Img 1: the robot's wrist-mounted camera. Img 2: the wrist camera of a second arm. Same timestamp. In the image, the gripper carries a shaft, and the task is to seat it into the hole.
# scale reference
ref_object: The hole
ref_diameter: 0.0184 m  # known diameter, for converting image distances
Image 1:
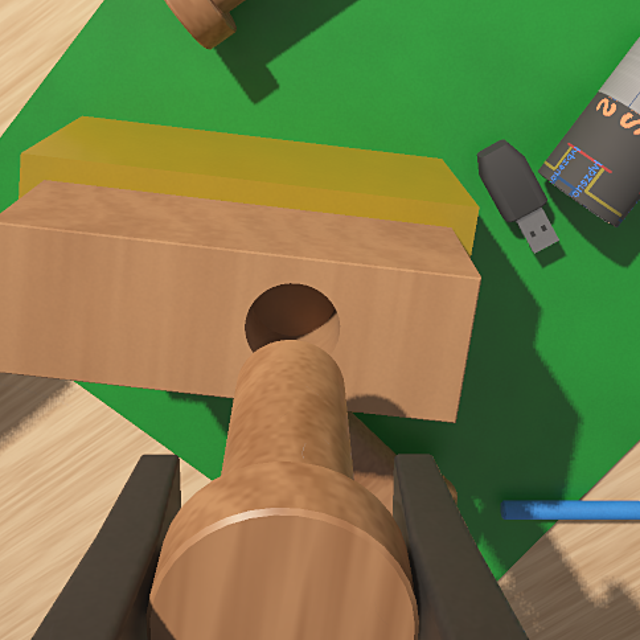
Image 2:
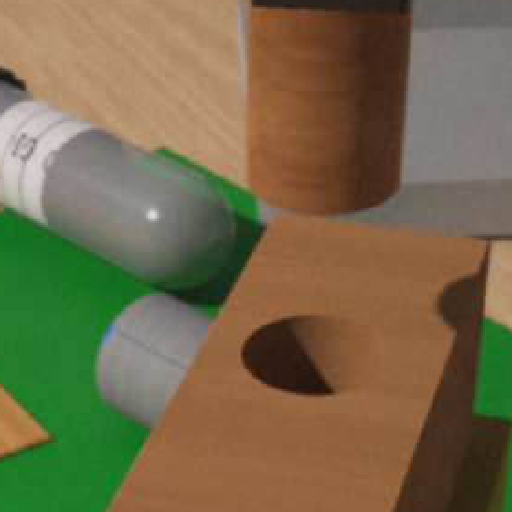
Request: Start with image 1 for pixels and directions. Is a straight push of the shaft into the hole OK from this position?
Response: Yes. It's lined up and straight, so push it straight in.
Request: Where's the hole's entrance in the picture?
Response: (292, 328)
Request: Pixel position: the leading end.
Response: (290, 390)
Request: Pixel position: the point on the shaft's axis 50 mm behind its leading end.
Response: (282, 621)
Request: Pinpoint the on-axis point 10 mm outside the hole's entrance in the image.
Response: (291, 351)
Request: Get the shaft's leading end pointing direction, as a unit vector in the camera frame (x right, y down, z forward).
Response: [0.00, -0.22, 0.98]
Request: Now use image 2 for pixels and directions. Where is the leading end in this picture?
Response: (323, 178)
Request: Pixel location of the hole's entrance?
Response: (314, 353)
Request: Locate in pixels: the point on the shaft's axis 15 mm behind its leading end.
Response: (327, 55)
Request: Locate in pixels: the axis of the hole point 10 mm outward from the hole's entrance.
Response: (317, 284)
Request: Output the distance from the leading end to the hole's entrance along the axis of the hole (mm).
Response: 24.3 mm
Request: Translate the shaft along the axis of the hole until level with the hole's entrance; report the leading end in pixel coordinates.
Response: (316, 354)
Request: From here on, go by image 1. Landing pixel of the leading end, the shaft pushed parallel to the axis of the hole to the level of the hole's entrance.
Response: (292, 329)
